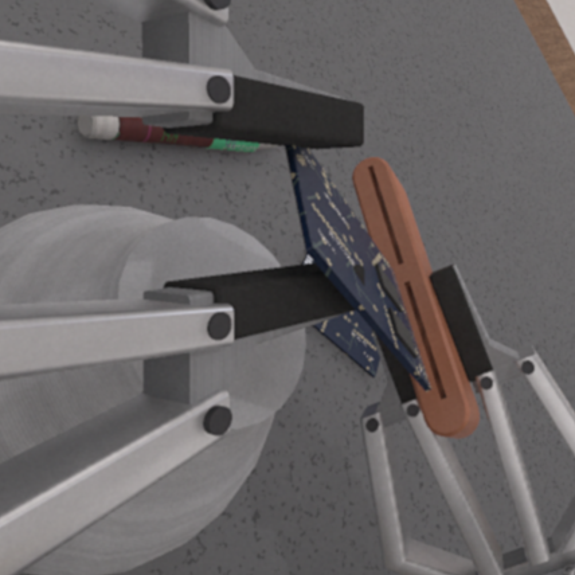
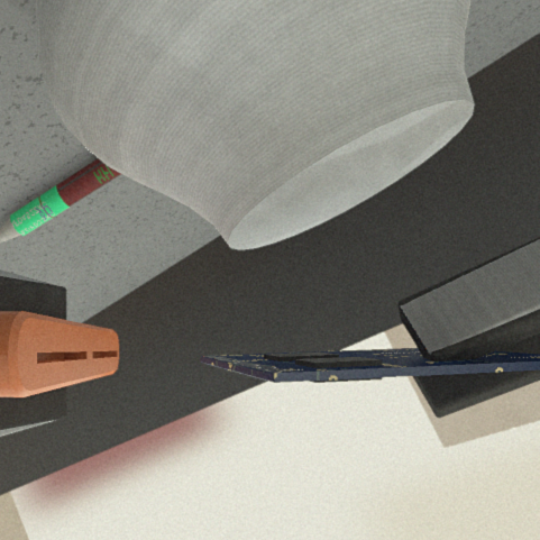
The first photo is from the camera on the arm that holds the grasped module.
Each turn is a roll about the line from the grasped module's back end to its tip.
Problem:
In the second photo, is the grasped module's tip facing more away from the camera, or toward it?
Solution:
Toward

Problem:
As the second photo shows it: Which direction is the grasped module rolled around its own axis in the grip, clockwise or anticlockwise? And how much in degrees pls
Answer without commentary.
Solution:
Clockwise, 31.6°

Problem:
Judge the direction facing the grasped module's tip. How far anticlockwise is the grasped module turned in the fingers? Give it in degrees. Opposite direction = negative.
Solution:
-31.6

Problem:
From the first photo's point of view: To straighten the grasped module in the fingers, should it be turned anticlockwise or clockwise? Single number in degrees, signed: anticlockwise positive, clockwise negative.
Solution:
-31.6

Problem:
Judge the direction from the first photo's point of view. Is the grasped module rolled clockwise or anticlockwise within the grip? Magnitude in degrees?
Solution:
Anticlockwise, 31.6°
